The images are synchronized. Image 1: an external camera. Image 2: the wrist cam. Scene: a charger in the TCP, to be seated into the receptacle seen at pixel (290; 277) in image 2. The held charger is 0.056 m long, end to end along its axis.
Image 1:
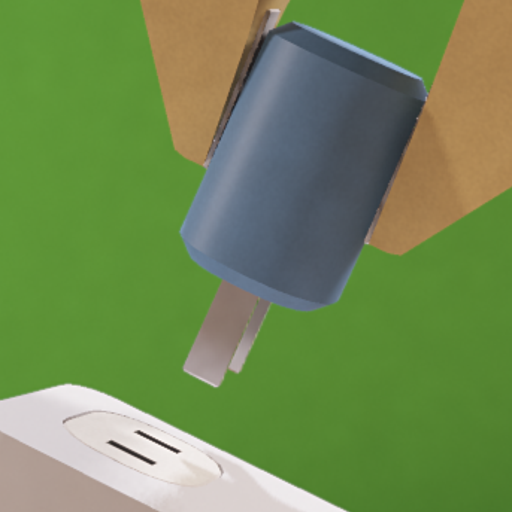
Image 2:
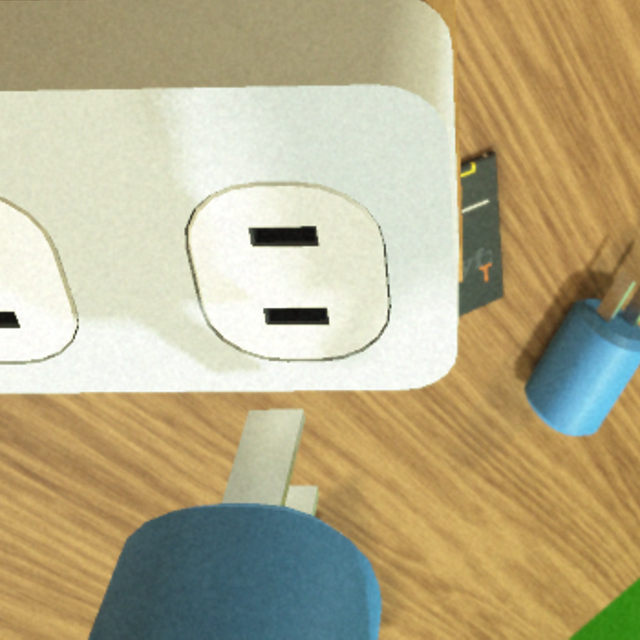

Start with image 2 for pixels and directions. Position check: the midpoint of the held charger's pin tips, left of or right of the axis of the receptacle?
right

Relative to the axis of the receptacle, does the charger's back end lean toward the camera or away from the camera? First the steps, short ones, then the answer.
Tip at (285, 451)
20 mm back along its center line: (249, 599)
If it were straight, that would be at (258, 608)
The difference has a component of 7.6 px toward the camera
At about 5.36 px/mm, that's 7.6 / 5.36 = 1.4 mm
Its back end leans asin(1.4 / 20) = 4° that way, so its tip points away from the camera
Answer: toward

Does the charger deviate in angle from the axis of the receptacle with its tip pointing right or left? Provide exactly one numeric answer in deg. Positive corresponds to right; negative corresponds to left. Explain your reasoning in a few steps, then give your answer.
Tip at (285, 451)
20 mm back along its center line: (249, 599)
If it were straight, that would be at (258, 608)
The difference has a component of 11.1 px left
At about 9.79 px/mm, that's 11.1 / 9.79 = 1.1 mm
Its back end leans asin(1.1 / 20) = 3° that way, so its tip points right
Answer: 3

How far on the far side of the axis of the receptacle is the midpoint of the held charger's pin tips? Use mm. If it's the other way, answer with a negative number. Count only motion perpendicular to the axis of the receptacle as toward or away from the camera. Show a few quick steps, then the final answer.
Image 2: tip at (285, 451), receptacle at (290, 277)
Image 1: tip at (211, 371), receptacle at (145, 447)
Let g be the gap along the axis, d the offset away from image 2's camera, and s the offset to the right in image 2
s ≈ 3.2 mm
In image 2 it looks 20.1 mm out along the axis: 0.69 g + 0.72 d - 0.01 s = 20.1
In image 1 it looks 15.0 mm out along the axis: 0.97 g + 0.21 d + 0.11 s = 15.0
Solving: g = 11.4 mm, d = 17.0 mm
Answer: 17.0
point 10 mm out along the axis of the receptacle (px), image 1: (171, 386)
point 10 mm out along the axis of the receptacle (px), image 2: (277, 340)
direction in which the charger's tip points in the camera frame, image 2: [0.06, -0.52, 0.85]
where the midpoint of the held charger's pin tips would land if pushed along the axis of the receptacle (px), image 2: (298, 378)
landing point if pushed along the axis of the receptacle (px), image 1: (183, 436)

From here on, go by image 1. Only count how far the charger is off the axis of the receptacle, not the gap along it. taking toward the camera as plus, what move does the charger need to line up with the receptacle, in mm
+16.7 mm

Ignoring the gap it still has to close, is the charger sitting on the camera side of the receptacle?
No

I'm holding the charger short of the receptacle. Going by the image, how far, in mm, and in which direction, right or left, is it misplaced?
4.8 mm, right
